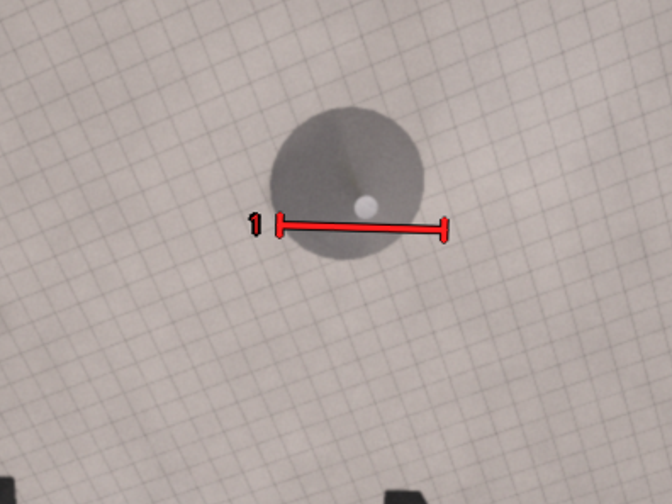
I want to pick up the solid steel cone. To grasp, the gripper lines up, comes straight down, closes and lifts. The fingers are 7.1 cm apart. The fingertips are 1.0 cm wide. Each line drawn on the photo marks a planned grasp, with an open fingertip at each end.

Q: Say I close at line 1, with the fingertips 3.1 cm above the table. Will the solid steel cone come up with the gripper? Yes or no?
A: No
